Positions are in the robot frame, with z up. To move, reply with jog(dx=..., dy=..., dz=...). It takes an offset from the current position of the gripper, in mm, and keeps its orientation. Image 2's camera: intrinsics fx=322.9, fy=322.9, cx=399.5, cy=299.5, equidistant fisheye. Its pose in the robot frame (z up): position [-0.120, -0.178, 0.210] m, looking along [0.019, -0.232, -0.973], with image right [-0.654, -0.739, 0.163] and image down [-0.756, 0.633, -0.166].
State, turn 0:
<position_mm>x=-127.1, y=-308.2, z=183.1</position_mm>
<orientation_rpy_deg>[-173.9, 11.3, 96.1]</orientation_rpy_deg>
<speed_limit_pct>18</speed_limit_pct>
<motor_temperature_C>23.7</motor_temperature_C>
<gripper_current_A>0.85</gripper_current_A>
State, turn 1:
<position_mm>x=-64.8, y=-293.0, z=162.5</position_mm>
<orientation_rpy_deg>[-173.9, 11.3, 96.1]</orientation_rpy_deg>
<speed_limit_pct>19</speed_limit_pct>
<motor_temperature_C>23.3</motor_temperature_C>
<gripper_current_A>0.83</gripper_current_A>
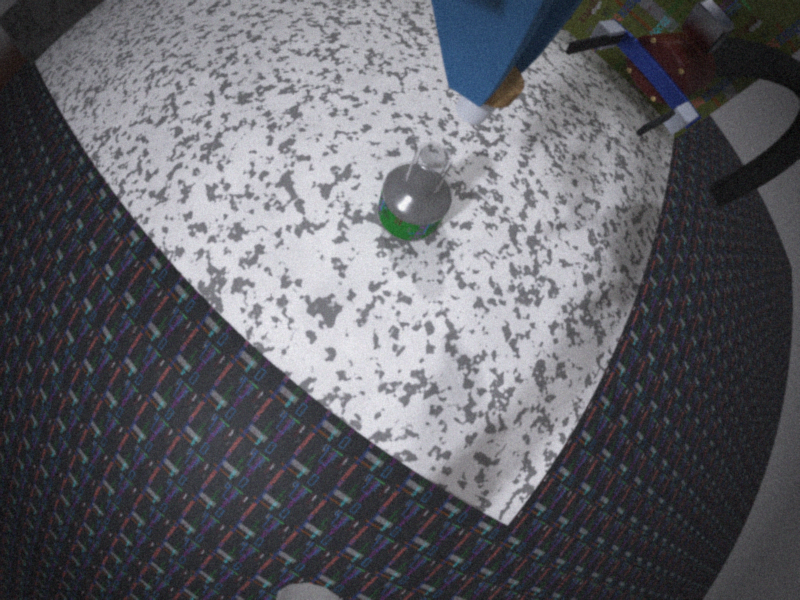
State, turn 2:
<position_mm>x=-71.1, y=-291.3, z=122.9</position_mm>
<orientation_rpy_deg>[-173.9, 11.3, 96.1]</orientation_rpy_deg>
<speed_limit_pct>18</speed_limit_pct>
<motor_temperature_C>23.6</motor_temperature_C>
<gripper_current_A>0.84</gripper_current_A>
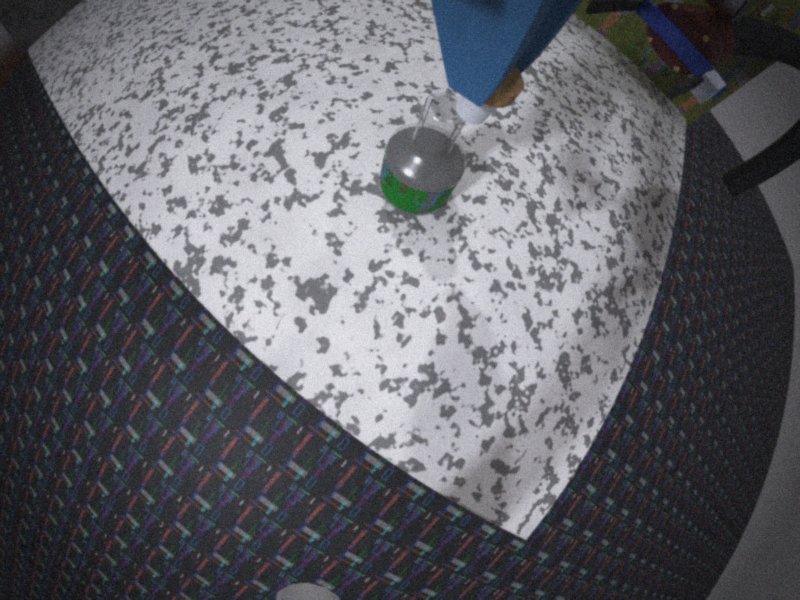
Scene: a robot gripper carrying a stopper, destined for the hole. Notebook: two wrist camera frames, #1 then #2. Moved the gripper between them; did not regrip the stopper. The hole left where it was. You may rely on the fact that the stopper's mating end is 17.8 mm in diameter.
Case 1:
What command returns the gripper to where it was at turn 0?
jog(dx=-56.0, dy=-16.9, dz=60.2)
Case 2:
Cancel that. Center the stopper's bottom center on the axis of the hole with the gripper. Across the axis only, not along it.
jog(dx=14.4, dy=-2.9, dz=0.0)
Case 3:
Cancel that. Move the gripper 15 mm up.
jog(dx=0.0, dy=0.0, dz=15.0)
